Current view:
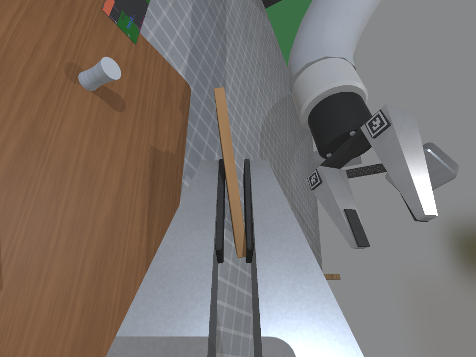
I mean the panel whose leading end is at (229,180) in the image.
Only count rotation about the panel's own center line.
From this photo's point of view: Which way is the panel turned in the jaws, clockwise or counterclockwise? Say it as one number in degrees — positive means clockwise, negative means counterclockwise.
-8
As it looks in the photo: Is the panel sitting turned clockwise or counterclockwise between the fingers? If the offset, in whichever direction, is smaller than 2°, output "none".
counterclockwise
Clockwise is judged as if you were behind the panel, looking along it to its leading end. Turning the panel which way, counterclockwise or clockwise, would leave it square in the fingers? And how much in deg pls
clockwise, 8°
